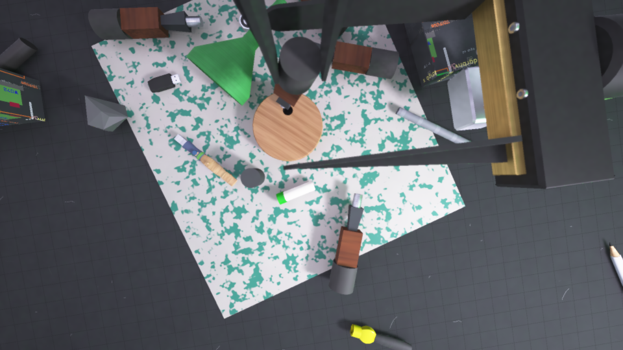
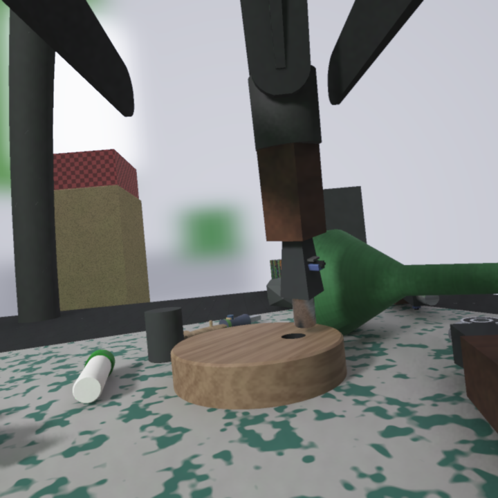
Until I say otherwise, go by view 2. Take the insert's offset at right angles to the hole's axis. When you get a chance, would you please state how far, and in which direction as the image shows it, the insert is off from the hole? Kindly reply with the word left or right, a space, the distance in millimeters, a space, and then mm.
right 5.0 mm

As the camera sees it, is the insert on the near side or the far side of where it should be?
the far side

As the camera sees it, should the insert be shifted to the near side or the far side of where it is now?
the near side

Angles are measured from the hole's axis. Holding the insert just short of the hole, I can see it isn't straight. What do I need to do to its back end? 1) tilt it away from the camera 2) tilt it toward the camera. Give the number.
1

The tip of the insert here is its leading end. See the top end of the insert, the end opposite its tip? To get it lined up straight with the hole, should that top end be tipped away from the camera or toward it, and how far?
Away from the camera, 11 degrees.
